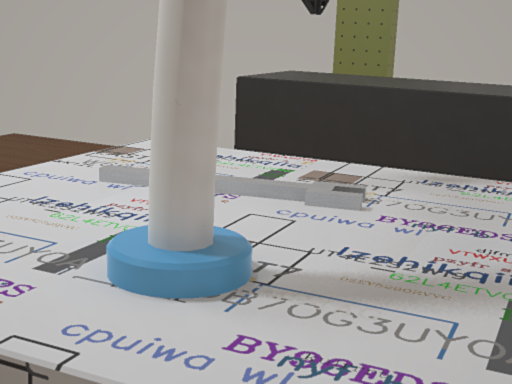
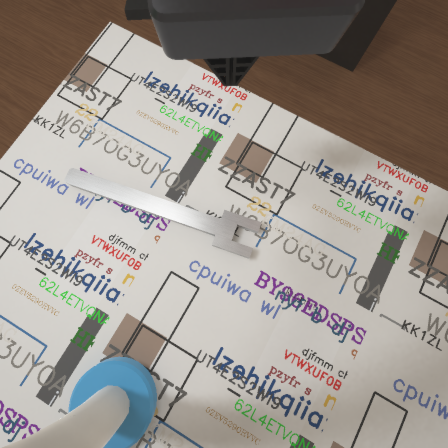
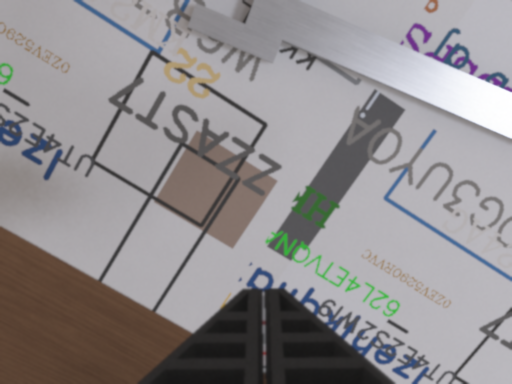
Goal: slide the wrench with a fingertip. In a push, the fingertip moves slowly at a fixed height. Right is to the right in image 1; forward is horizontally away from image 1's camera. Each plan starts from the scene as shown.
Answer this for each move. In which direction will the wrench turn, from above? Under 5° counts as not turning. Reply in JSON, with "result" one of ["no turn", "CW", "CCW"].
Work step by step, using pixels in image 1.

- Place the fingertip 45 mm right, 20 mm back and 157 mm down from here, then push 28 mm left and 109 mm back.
Center of mass: (239, 186)
Path: (354, 178) to (338, 205)
Looking along the push, its line passes 98 mm left of the center of mass.
Pushing on the left turns it clockwise.
Answer: {"result": "CW"}

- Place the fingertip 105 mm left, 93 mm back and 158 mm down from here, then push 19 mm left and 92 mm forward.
Center of mass: (239, 186)
Path: (196, 190) to (185, 168)
Looking along the push, its line passes 42 mm left of the center of mass.
Pushing on the left turns it clockwise.
Answer: {"result": "CW"}

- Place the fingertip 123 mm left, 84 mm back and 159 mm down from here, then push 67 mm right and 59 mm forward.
Center of mass: (239, 186)
Path: (177, 188) to (252, 177)
Looking along the push, its line passes 22 mm left of the center of mass.
Pushing on the left turns it clockwise.
Answer: {"result": "CW"}
